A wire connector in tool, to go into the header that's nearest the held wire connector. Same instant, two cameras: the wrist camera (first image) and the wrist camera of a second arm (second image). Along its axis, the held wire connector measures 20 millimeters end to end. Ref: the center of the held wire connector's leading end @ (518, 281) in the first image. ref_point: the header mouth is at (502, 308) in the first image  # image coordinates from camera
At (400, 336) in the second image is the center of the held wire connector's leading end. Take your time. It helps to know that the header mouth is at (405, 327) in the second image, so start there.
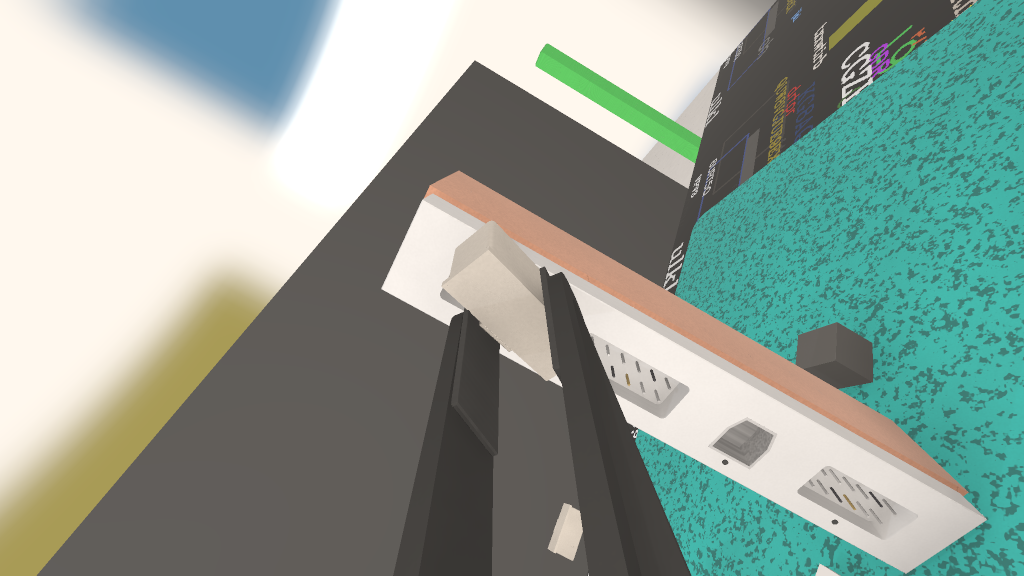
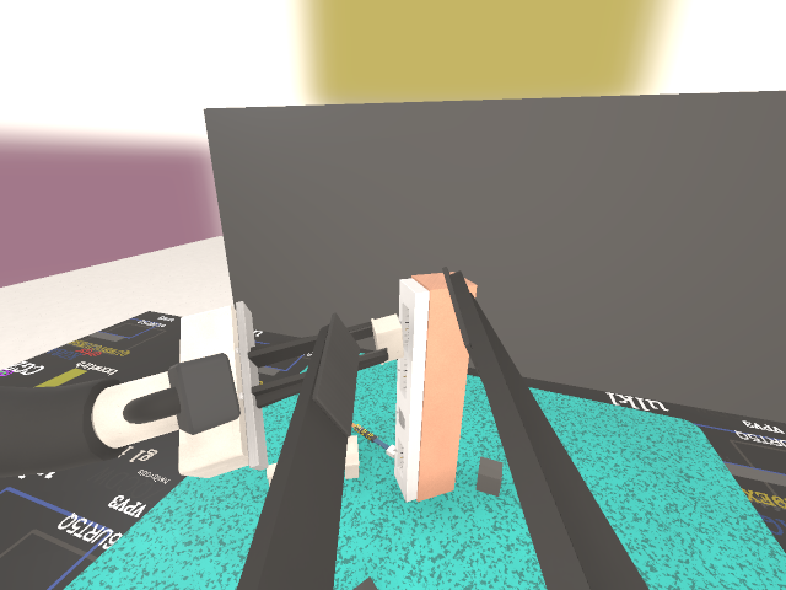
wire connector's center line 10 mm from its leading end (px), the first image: (519, 300)
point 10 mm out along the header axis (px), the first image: (497, 321)
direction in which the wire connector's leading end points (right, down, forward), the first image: [-0.01, -0.53, 0.85]
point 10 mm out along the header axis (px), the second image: (393, 329)
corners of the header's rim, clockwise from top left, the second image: (402, 302), (409, 309), (407, 353), (401, 344)
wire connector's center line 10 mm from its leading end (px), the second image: (388, 339)
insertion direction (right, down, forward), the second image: [0.94, -0.10, 0.32]
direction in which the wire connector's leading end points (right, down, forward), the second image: [0.95, -0.25, 0.16]
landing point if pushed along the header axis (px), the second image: (411, 334)
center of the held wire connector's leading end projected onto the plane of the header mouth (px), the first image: (521, 270)

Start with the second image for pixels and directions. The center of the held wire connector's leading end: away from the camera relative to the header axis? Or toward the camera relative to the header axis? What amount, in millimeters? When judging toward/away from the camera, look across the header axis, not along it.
13.2 mm toward

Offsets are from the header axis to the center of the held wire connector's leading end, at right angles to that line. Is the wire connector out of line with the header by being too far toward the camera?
Yes

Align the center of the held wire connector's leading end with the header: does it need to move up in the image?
yes

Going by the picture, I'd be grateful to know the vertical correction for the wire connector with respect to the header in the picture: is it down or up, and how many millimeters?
Up, 6.0 mm

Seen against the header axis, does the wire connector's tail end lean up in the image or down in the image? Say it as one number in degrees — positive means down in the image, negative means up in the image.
7

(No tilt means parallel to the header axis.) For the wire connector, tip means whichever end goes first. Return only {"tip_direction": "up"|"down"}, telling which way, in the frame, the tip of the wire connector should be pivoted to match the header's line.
{"tip_direction": "down"}

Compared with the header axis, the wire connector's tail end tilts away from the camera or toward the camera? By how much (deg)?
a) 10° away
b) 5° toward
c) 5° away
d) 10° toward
a

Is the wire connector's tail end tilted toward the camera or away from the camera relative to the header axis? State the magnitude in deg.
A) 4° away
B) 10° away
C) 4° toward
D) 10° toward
B

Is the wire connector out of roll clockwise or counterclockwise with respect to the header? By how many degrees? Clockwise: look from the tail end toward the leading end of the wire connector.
21° clockwise

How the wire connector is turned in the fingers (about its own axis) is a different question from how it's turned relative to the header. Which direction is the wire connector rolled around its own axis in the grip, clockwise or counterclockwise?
counterclockwise

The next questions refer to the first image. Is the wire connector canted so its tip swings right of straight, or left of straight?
Left
